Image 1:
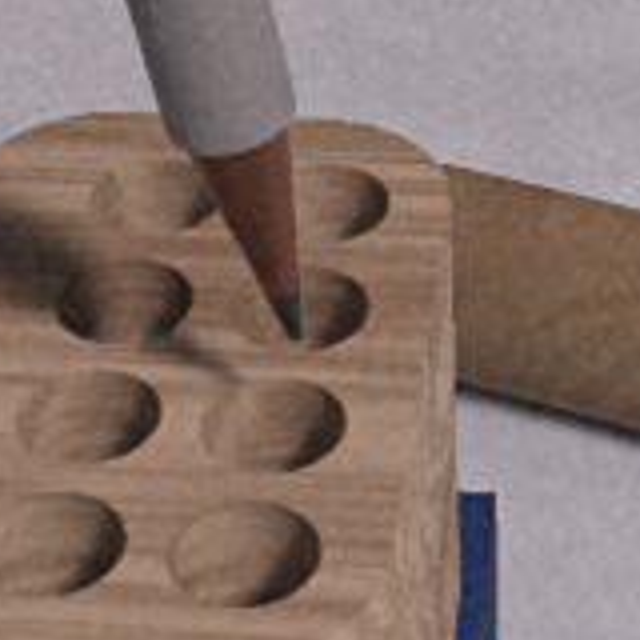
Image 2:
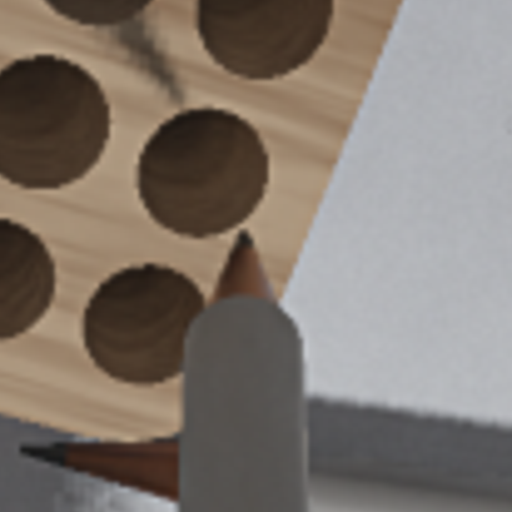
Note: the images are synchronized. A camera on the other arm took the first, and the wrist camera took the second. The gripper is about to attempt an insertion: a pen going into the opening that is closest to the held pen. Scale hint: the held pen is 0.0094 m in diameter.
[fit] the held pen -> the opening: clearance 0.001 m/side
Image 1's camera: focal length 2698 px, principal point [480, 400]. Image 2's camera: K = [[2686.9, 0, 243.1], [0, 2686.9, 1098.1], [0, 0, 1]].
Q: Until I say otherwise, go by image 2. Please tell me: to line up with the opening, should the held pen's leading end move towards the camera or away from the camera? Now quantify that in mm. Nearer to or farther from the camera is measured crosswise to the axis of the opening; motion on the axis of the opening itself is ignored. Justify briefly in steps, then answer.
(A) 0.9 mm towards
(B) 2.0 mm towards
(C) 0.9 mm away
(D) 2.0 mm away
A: Image 2: leading end at [243, 234], opening at [203, 173]
Image 1: leading end at [295, 338], opening at [273, 424]
Let g be the gap along the axis, d the offset away from image 2's camera, and s the offset to the right in image 2
s ≈ 1.5 mm
In image 2 it looks 5.6 mm out along the axis: 0.42 g + 0.91 d - 0.01 s = 5.6
In image 1 it looks 6.3 mm out along the axis: 0.76 g - 0.57 d + 0.31 s = 6.3
Solving: g = 9.1 mm, d = 2.0 mm
=> B
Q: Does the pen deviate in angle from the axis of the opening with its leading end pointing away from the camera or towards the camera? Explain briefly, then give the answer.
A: If it were straight, the pen would be seen about 26° from end-on
It's seen about 24° from end-on
Its rear end leans 26 - 24 = 2° towards the camera, so its leading end points away from the camera
=> away
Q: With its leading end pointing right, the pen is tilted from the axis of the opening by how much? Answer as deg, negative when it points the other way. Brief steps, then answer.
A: Leading end at [243, 234]
30 mm back along its center line: [243, 407]
If it were straight, that would be at [306, 406]
The difference has a component of 59.8 px left
At about 13.35 px/mm, that's 59.8 / 13.35 = 4.5 mm
Its rear end leans asin(4.5 / 30) = 9° that way, so its leading end points right
=> 9
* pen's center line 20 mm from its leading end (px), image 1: [234, 126]
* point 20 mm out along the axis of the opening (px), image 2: [240, 277]
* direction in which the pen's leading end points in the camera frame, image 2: [0.00, -0.67, 0.74]
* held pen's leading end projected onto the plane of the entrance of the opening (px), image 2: [226, 188]
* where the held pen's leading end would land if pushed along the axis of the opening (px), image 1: [302, 430]
